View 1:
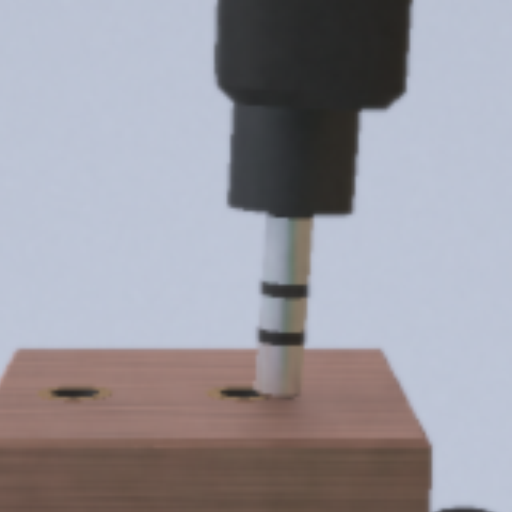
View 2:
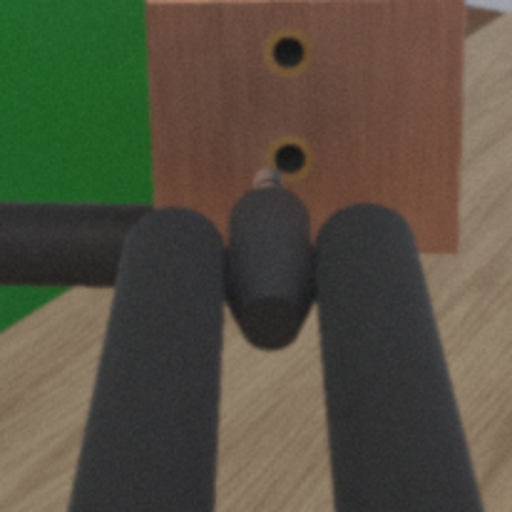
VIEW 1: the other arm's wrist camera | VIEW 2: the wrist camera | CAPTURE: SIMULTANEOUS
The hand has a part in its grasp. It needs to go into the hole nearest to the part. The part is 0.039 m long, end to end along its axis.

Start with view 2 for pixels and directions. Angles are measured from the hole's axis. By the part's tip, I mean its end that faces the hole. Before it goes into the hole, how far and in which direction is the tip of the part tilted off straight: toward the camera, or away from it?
3° toward the camera

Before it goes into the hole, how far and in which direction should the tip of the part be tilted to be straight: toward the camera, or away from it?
3° away from the camera

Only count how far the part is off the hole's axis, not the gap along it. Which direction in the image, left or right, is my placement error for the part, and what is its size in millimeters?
Left, 2.6 mm

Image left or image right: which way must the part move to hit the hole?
Image right

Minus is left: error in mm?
-2.6 mm

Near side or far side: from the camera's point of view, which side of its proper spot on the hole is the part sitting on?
Far side

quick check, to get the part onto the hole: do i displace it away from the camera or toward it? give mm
toward the camera, 2.4 mm

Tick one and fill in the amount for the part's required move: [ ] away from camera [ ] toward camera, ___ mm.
Toward camera, 2.4 mm
